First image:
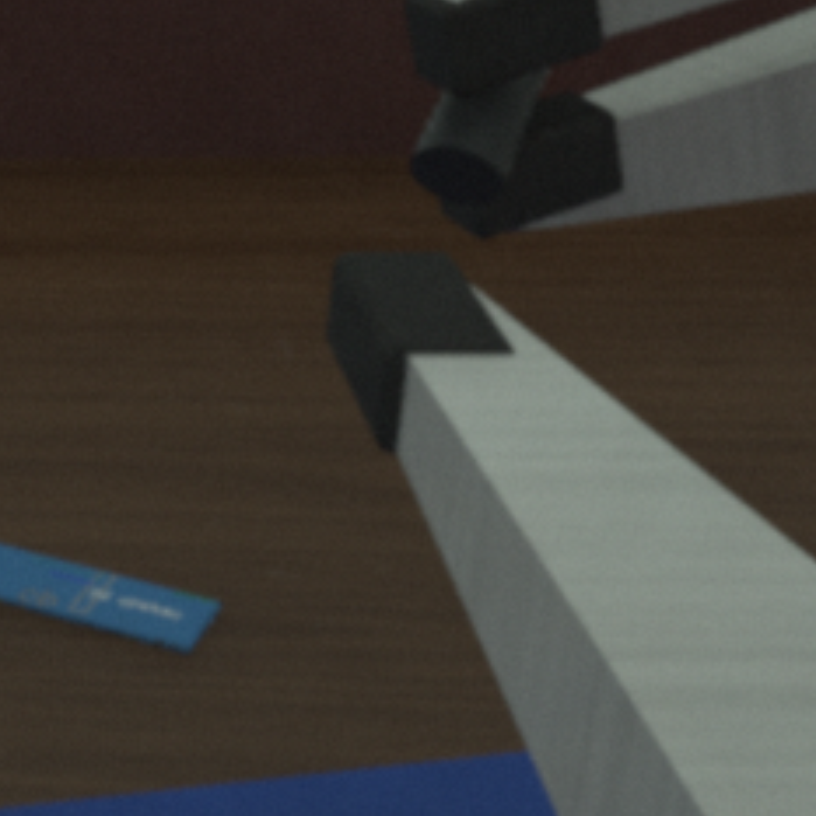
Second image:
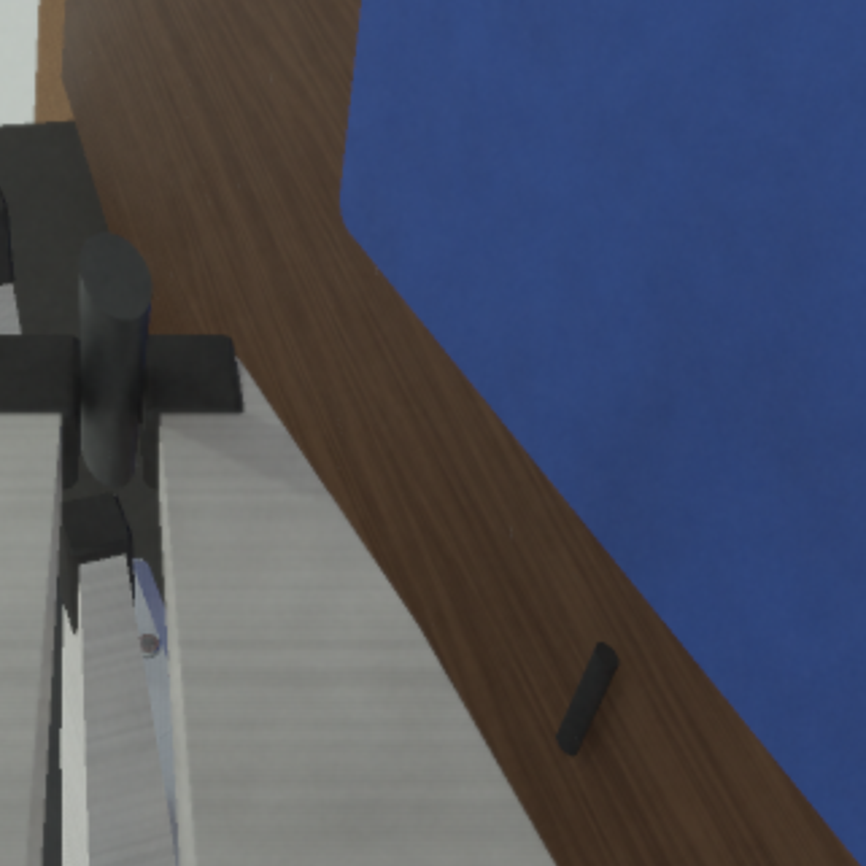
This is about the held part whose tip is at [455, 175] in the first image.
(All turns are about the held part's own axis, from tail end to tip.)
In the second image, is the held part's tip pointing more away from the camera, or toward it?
away
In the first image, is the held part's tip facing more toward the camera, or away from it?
toward
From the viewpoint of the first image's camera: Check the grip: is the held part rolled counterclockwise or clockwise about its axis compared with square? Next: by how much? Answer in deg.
clockwise, 22 degrees
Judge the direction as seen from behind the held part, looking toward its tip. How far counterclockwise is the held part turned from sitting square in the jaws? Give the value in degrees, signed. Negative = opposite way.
+22
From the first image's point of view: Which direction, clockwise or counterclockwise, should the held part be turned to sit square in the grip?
counterclockwise
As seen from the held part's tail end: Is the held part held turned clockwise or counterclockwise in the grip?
counterclockwise
